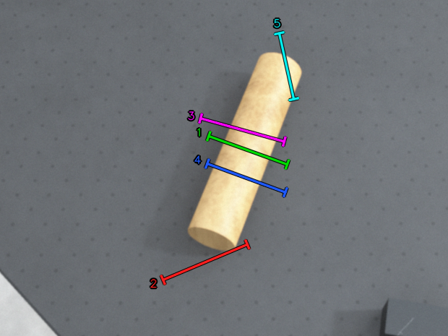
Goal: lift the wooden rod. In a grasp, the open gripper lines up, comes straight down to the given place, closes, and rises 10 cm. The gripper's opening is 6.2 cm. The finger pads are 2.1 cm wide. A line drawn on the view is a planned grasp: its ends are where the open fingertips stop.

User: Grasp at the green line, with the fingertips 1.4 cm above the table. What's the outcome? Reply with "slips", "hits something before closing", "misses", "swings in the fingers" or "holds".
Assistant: holds
